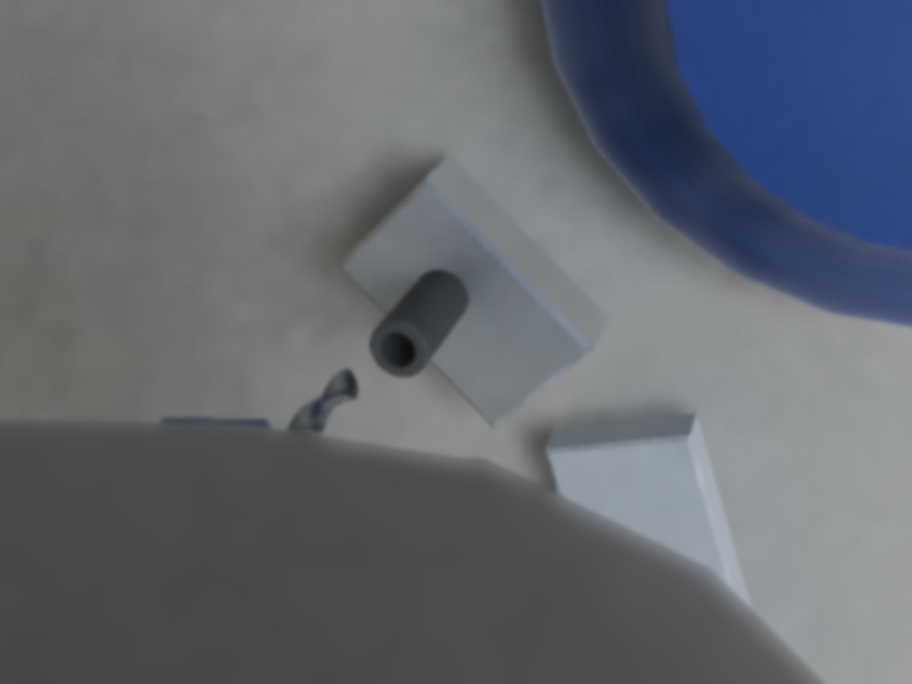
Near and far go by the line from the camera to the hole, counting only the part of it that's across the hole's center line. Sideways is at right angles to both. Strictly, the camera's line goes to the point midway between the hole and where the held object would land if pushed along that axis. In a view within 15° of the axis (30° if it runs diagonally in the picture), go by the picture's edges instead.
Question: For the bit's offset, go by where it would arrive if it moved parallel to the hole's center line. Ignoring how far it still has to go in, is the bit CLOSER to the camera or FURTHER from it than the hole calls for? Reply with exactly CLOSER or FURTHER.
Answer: FURTHER
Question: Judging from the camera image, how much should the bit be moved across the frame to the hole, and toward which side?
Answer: 2.1 mm toward the right
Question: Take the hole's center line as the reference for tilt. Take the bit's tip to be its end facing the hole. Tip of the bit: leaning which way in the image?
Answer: Right
